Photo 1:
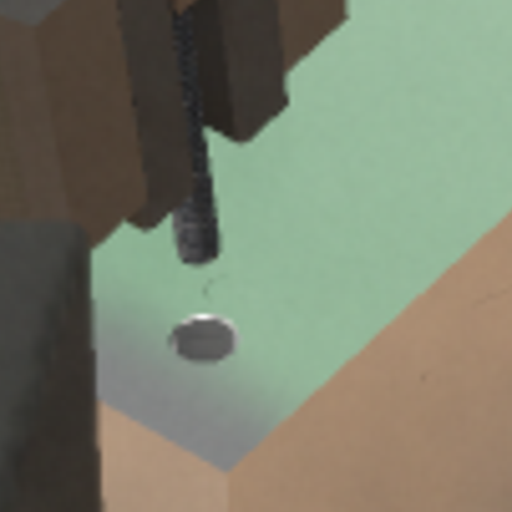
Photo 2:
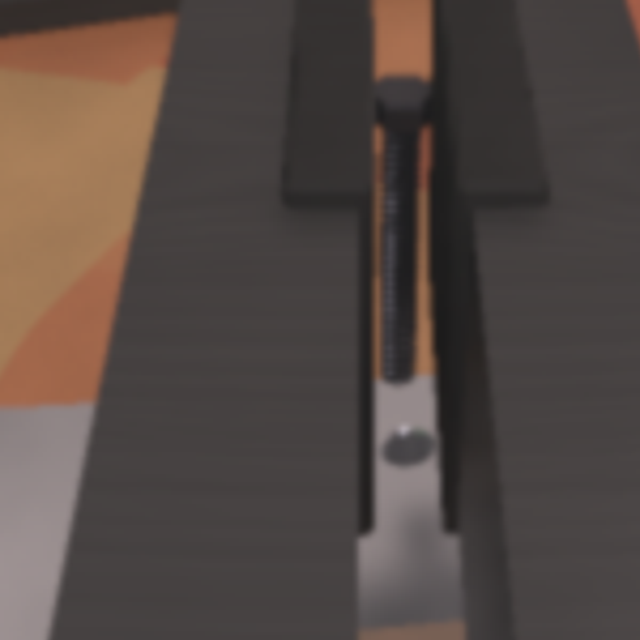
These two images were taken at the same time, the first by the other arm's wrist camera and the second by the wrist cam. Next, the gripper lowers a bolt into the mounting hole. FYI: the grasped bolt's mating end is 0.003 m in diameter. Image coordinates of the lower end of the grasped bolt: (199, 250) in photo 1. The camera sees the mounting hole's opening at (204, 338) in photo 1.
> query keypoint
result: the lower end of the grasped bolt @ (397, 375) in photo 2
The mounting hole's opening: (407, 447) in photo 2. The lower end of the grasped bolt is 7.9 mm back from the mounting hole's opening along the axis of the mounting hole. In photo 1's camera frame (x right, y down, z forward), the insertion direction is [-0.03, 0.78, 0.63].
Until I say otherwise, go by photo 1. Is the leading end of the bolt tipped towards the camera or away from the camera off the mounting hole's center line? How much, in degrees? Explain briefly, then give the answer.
If it were straight, the bolt would be seen about 47° from end-on
It's seen about 43° from end-on
Its rear end leans 47 - 43 = 4° towards the camera, so its leading end points away from the camera
Final answer: 4 degrees away
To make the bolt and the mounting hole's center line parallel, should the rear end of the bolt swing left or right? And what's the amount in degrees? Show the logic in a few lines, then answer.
Leading end at (199, 250)
10 mm back along its center line: (183, 144)
If it were straight, that would be at (195, 134)
The difference has a component of 11.4 px left
At about 15.89 px/mm, that's 11.4 / 15.89 = 0.7 mm
Its rear end leans asin(0.7 / 10) = 4° that way, so its leading end points right
Final answer: 4 degrees right
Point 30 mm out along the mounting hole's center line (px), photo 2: (367, 132)
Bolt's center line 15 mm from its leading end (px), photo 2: (400, 215)
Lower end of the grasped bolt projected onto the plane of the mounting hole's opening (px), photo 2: (407, 449)
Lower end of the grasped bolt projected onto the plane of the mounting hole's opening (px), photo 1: (202, 337)
